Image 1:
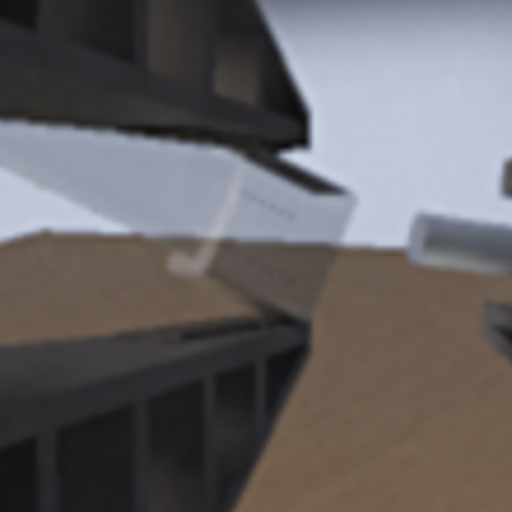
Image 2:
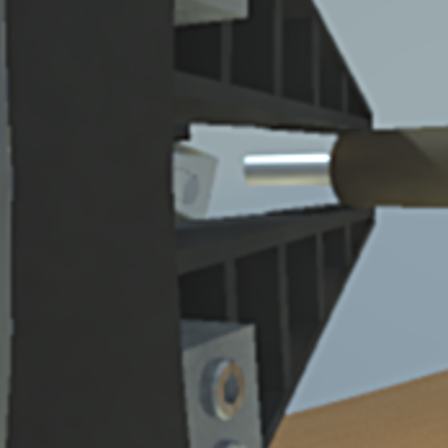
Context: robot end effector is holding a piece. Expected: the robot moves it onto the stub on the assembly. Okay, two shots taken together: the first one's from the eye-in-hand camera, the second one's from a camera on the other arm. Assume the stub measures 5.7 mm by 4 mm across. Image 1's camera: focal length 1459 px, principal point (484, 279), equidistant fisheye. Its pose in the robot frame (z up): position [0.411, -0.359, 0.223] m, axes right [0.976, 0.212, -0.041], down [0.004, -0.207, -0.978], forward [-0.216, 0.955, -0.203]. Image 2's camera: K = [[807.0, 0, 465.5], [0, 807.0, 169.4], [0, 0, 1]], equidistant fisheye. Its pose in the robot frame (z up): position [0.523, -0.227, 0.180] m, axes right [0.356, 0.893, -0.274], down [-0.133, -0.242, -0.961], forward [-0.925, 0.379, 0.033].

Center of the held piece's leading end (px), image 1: (311, 257)
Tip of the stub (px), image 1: (416, 237)
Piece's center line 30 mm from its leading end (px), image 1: (53, 131)
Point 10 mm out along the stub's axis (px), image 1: (332, 225)
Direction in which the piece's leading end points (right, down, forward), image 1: [0.79, 0.40, 0.47]
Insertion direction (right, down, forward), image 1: [0.87, 0.11, 0.49]
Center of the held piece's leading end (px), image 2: (191, 190)
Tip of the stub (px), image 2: (250, 170)
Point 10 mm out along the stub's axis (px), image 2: (214, 171)
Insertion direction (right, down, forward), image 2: [0.89, -0.02, -0.45]
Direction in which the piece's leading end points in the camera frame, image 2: [0.86, 0.28, -0.43]
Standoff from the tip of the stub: 13.3 mm
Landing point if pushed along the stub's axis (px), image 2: (239, 190)
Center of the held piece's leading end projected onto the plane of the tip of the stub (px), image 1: (425, 271)
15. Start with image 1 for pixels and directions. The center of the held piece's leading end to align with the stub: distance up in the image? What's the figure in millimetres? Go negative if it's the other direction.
3.6
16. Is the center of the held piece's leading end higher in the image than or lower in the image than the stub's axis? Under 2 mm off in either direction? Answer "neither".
Lower
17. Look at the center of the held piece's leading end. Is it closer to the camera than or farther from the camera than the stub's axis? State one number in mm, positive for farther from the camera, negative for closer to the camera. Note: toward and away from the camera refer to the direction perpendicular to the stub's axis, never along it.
-3.3
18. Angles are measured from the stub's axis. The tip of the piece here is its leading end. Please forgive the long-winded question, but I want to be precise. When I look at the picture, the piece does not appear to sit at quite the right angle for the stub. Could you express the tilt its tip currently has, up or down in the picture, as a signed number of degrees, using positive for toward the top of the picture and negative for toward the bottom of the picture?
-17°
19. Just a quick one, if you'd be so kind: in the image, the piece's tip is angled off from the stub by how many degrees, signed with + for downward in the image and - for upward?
+17°
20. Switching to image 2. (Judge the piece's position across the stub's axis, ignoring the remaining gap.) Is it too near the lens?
Yes
